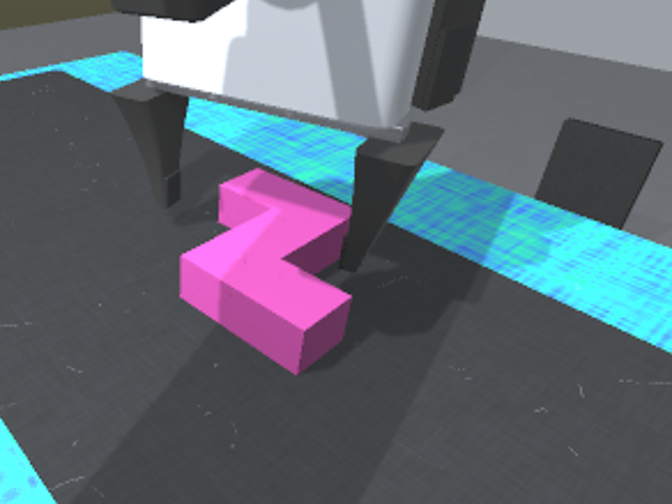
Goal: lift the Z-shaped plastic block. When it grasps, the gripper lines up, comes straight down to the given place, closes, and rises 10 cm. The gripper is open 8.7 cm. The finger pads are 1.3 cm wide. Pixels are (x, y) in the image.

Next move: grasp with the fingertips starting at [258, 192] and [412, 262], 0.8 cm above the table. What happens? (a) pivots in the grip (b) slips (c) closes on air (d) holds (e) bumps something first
e
